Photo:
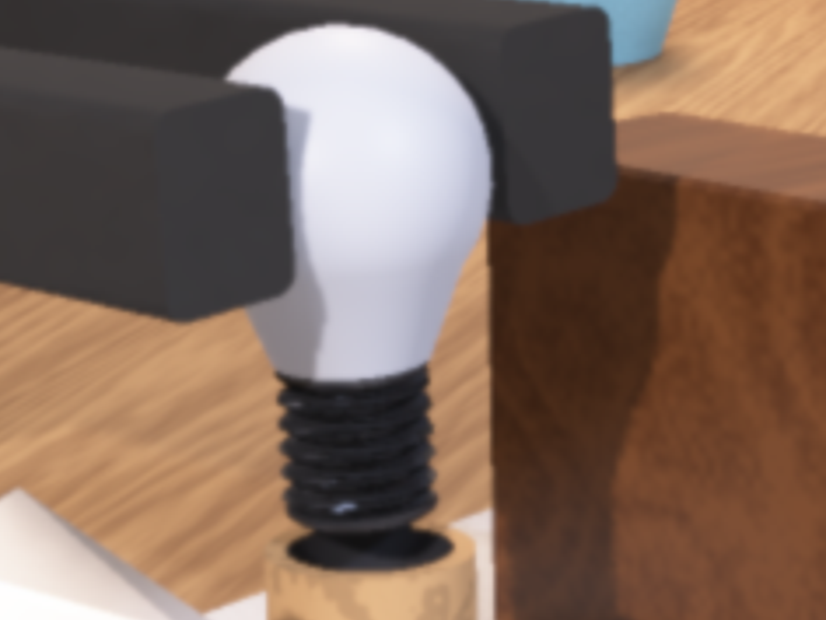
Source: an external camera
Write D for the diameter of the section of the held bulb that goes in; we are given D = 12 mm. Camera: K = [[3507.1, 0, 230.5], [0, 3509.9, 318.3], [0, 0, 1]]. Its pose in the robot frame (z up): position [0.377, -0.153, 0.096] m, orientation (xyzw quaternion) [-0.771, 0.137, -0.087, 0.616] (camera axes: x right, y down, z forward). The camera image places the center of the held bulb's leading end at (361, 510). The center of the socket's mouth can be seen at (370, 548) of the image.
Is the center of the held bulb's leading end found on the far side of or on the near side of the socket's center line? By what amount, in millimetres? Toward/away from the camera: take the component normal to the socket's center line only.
far side, 4.1 mm

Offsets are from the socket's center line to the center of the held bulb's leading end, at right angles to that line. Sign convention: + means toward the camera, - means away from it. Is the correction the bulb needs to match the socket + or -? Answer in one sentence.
The correction is +.

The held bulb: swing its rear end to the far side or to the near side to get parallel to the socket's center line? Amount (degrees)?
far side, 2°

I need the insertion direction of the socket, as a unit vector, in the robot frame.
[0.00, 0.00, -1.00]

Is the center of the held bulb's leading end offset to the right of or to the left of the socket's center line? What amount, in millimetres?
left, 0.6 mm

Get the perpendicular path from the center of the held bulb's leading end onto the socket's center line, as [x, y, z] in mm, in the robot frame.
[-0.9, -4.0, 0.0]

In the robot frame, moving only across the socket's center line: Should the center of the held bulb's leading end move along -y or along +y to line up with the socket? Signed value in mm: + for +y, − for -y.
-4.0

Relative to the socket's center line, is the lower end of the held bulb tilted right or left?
right

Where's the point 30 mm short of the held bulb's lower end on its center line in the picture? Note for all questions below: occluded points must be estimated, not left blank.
(336, 121)

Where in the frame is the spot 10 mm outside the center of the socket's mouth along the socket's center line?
(366, 418)

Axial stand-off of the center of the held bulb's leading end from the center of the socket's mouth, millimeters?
1.7 mm

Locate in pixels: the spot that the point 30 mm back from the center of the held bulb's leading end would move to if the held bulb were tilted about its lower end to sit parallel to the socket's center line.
(350, 118)

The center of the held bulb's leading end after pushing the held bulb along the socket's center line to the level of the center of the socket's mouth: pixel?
(361, 532)

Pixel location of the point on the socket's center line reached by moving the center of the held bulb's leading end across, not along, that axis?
(369, 525)
